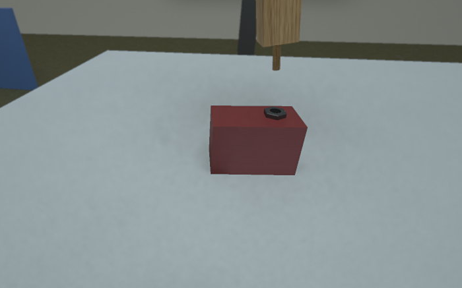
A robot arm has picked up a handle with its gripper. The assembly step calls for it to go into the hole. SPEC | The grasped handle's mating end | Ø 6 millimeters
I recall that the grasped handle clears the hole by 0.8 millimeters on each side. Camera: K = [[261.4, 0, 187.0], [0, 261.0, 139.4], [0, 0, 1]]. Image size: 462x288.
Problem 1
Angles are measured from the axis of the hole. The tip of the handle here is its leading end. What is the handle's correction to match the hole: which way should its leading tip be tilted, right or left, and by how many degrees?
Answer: Left, 8 degrees

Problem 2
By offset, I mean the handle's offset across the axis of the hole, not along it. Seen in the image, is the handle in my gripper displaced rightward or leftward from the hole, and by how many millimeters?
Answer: Leftward, 4.4 mm

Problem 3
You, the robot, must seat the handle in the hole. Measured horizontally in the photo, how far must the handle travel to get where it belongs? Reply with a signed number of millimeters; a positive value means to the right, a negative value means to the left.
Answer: +4.4 mm

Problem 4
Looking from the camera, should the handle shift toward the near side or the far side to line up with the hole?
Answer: Near side
